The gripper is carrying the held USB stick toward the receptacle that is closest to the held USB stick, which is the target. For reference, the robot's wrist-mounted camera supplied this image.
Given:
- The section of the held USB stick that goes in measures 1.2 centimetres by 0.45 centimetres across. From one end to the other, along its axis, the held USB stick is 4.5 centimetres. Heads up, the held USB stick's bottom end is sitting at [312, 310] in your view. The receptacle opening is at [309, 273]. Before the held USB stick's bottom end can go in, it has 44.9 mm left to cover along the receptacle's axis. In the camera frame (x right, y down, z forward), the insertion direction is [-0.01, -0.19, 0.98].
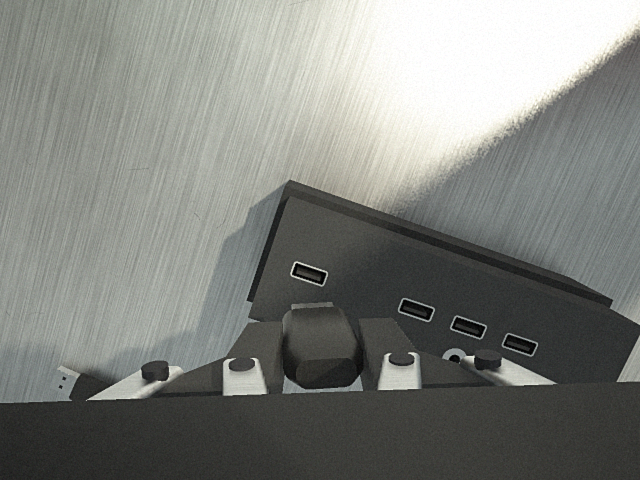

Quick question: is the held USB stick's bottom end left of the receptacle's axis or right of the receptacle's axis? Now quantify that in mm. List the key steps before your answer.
Tip at [312, 310], receptacle at [309, 273]
Gap along the axis ≈ 44.9 mm
Pushed straight in, it lands at [312, 270]
Its miss has a component of 3.6 px right
Scale that way ≈ 2.62 px/mm
Offset = 3.6 / 2.62 = 1.4 mm
So: right, 1.4 mm

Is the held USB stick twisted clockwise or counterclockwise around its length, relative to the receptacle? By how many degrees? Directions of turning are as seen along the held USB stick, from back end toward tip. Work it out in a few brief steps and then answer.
Across its tip, its midline runs from [291, 311] to [332, 309]
Matched to the receptacle, that would run from [292, 304] to [331, 316]
So it's rolled about 21° counterclockwise
So: counterclockwise, 21°

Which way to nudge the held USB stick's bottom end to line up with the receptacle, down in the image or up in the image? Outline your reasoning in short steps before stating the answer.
Tip at [312, 310], receptacle at [309, 273]
Gap along the axis ≈ 44.9 mm
Pushed straight in, it lands at [312, 270]
Its miss has a component of 3.0 px up in the image
Scale that way ≈ 2.53 px/mm
Offset = 3.0 / 2.53 = 1.2 mm
So: down

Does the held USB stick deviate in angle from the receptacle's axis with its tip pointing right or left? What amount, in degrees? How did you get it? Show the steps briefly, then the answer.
Tip at [312, 310]
30 mm back along its center line: [320, 347]
If it were straight, that would be at [311, 354]
The difference has a component of 9.4 px right
At about 4.36 px/mm, that's 9.4 / 4.36 = 2.2 mm
Its back end leans asin(2.2 / 30) = 4° that way, so its tip points left
So: left, 4°

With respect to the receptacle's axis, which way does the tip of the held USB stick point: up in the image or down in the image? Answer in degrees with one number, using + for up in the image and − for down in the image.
-3

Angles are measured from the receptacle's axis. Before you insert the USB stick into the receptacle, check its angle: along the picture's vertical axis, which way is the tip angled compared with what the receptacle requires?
Down
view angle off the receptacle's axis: 15°
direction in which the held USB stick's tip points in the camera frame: [-0.08, -0.14, 0.99]
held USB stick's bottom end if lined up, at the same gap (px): [307, 314]
